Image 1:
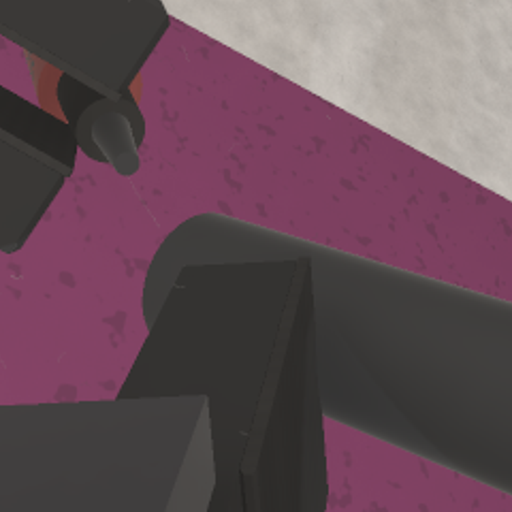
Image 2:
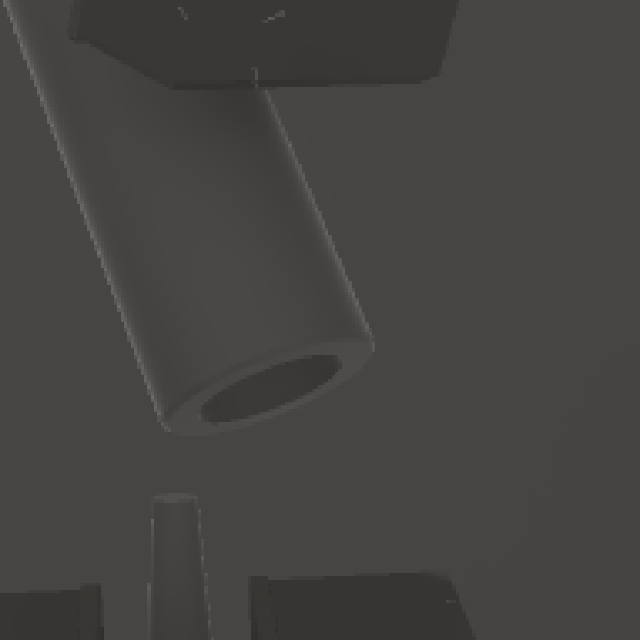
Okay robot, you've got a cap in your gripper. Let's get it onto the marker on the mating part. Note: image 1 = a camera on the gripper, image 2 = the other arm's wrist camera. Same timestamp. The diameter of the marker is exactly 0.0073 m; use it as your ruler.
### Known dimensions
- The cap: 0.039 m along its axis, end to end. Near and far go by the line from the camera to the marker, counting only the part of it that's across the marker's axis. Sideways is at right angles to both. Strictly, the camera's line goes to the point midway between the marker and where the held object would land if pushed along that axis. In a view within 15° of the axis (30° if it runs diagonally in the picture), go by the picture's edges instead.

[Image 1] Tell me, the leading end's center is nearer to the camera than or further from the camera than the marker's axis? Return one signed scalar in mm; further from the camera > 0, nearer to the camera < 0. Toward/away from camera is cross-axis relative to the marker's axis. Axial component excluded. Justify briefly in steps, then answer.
Image 1: leading end at (196, 281), marker at (127, 163)
Image 2: leading end at (270, 389), marker at (174, 497)
Let g be the gap along the axis, d the offset away from image 1's camera, and s the offset to the right in image 1
s ≈ 0.8 mm
In image 1 it looks 12.0 mm out along the axis: 0.33 g + 0.95 d - 0.01 s = 12.0
In image 2 it looks 5.6 mm out along the axis: 0.98 g + 0.16 d + 0.1 s = 5.6
Solving: g = 3.8 mm, d = 11.3 mm
So: 11.3
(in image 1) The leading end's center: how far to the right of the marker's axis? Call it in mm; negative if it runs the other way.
0.8
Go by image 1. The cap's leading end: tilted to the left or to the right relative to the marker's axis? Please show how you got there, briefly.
Leading end at (196, 281)
30 mm back along its center line: (471, 380)
If it were straight, that would be at (287, 458)
The difference has a component of 207.4 px to the right
At about 14.75 px/mm, that's 207.4 / 14.75 = 14.1 mm
Its rear end leans asin(14.1 / 30) = 28° that way, so its leading end points to the left
So: left
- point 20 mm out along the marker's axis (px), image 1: (166, 244)
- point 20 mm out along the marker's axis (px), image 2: (158, 84)
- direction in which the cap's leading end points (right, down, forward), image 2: [0.34, 0.87, -0.36]
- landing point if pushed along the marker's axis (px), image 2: (273, 456)
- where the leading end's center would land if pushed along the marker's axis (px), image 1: (188, 265)
